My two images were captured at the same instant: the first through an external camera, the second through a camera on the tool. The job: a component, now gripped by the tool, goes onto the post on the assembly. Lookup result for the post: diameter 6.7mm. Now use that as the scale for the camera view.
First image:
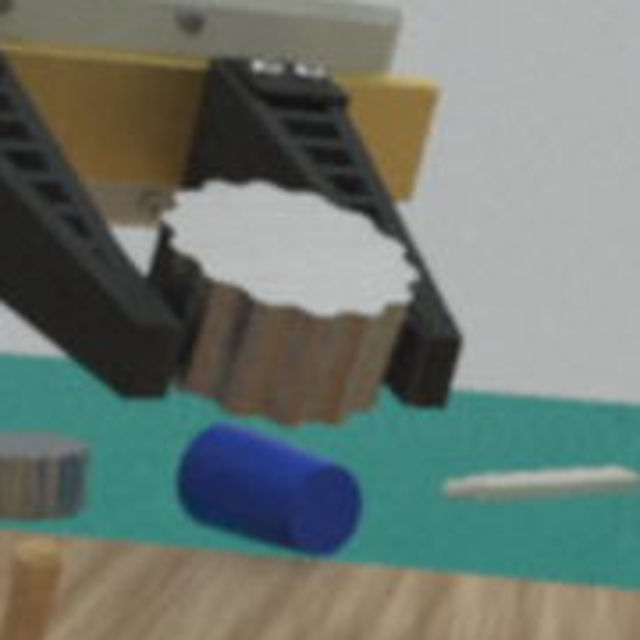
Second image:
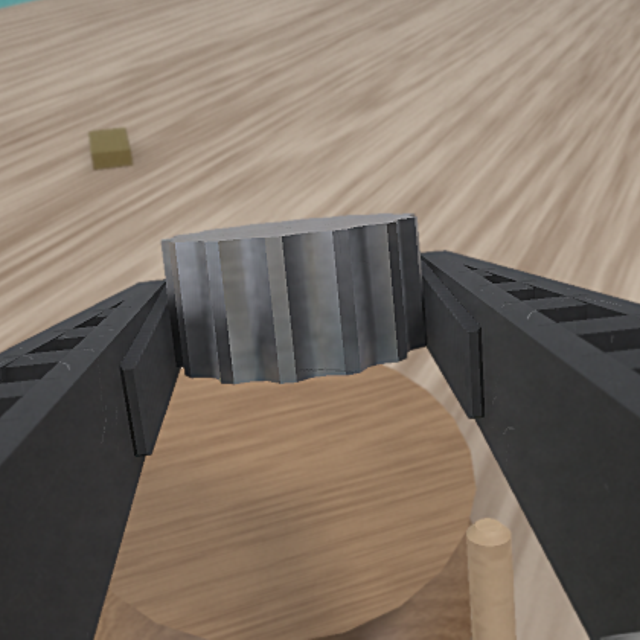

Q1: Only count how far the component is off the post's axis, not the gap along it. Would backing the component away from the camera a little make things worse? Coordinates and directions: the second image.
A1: No

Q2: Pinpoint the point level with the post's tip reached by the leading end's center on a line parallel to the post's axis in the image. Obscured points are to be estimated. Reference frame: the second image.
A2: (323, 545)

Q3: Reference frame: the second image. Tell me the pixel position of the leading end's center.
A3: (302, 348)

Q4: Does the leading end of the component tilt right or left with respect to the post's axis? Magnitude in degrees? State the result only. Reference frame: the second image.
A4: 0°

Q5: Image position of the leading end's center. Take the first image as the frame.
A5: (257, 354)

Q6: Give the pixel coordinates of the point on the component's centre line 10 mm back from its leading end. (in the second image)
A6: (295, 278)

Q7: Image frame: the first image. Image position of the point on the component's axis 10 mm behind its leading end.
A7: (276, 292)

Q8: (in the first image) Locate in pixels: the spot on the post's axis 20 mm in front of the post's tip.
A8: (69, 419)

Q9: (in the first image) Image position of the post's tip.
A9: (41, 545)

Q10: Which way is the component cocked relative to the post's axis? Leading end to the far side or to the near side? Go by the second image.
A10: near side

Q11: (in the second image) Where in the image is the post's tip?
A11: (488, 525)

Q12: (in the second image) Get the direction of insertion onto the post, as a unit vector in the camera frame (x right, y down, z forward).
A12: [0.09, 0.97, 0.20]

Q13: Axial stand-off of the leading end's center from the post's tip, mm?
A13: 30.7 mm

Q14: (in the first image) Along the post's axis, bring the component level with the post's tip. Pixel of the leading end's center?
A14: (208, 545)

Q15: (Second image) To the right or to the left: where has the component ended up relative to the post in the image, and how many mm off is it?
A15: To the left, 24.8 mm

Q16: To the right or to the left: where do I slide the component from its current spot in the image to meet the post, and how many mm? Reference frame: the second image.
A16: To the right, 24.8 mm

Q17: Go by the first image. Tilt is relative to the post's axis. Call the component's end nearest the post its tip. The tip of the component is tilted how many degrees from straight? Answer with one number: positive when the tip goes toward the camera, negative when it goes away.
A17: -4°
